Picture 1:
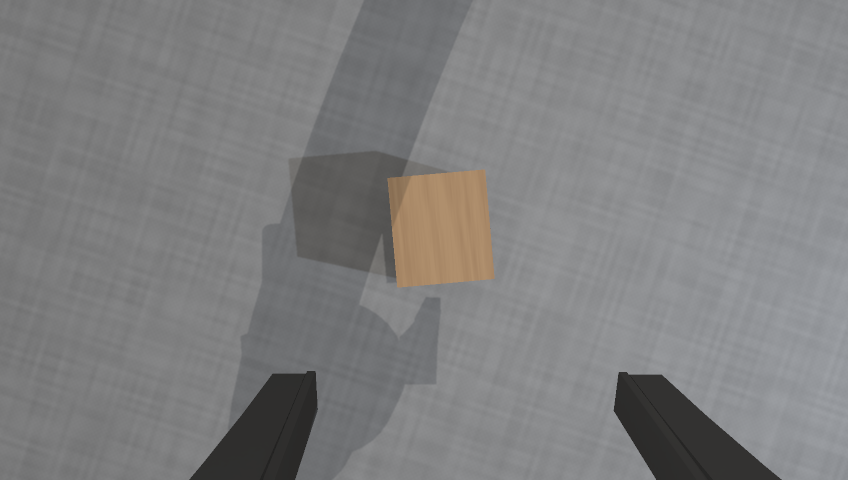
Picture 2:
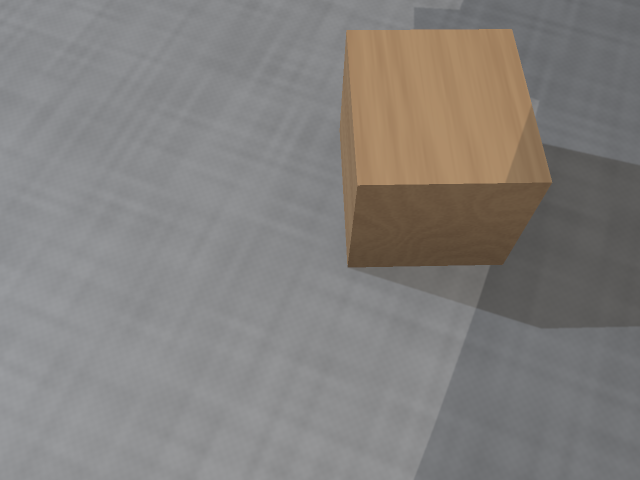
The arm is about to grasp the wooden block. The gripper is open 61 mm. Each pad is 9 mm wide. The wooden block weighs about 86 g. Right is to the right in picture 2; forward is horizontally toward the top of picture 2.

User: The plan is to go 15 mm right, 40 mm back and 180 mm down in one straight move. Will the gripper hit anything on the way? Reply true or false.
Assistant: true
